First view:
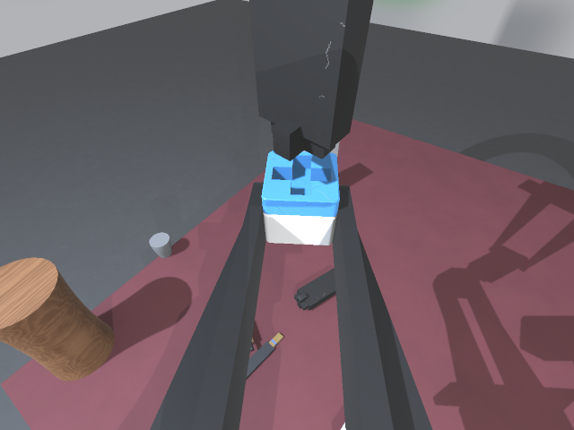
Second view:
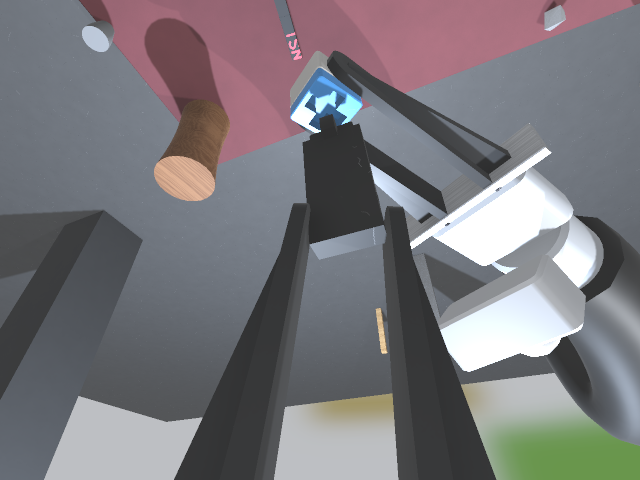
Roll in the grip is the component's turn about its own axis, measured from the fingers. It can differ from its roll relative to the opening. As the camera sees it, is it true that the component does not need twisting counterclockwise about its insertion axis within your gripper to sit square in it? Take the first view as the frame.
Yes

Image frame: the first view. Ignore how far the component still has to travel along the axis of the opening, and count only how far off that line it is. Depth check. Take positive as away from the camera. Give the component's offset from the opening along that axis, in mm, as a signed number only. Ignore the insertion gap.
-2.1

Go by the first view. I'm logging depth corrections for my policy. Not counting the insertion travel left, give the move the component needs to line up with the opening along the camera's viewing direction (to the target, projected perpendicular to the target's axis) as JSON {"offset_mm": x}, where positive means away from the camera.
{"offset_mm": 2.1}

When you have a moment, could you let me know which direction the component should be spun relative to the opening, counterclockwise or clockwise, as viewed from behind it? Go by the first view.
Counterclockwise

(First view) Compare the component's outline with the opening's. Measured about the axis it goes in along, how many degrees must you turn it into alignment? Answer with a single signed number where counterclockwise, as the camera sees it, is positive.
+36 degrees

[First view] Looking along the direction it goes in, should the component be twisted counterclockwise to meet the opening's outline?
Yes.
